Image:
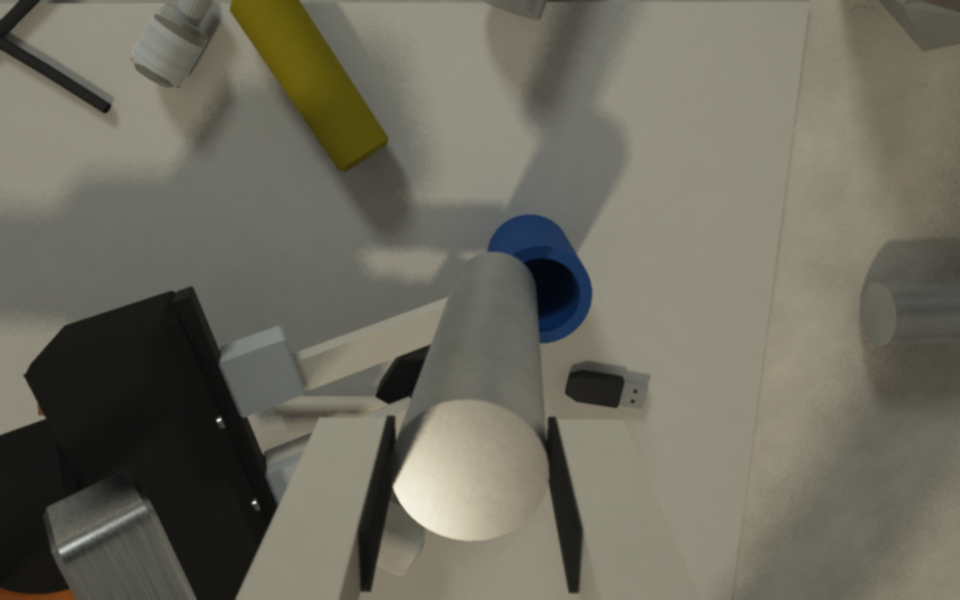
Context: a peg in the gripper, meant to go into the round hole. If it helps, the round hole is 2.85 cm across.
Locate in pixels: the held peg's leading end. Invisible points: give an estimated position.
[494, 292]
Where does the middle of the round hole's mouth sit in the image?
[541, 295]
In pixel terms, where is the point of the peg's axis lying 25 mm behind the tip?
[491, 315]
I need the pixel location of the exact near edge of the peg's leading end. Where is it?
[485, 252]
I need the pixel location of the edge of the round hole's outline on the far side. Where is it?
[547, 331]
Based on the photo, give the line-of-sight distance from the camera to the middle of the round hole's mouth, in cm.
25.4 cm
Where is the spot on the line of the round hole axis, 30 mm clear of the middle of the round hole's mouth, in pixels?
[549, 323]
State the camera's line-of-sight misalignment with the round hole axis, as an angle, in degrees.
18
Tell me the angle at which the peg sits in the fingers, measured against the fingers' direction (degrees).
4
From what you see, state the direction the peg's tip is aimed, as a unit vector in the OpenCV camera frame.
[0.06, -0.29, 0.96]
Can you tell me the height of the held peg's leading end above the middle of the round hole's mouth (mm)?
17.5
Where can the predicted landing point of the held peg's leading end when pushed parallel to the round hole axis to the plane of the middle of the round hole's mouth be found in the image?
[492, 278]
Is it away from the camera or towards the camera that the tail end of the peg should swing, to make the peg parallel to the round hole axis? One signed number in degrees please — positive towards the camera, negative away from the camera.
-2
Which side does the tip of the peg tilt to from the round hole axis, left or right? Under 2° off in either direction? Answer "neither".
Right
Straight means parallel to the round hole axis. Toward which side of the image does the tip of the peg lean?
Right
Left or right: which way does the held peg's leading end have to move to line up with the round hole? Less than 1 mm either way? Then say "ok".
Right
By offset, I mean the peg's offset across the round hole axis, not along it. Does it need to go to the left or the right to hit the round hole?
right
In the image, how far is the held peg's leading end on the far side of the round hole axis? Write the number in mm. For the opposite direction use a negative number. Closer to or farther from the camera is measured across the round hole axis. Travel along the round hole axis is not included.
-10.1
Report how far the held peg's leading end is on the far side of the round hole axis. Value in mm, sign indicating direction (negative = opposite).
-10.1
